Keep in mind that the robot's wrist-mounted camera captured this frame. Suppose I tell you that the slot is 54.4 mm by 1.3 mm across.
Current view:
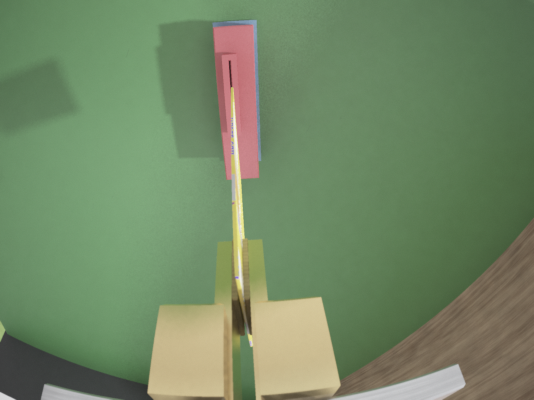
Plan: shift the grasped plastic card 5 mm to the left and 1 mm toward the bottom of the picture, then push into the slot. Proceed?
No. Swing the grasped plastic card's tail end 11 degrees toward the top of the picture, pivoting on its leading end. Then make that move, and slide it straight in.

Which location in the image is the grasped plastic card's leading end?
(236, 139)

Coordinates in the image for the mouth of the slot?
(231, 96)

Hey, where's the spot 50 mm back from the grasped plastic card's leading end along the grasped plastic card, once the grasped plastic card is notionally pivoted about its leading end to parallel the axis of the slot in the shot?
(233, 201)
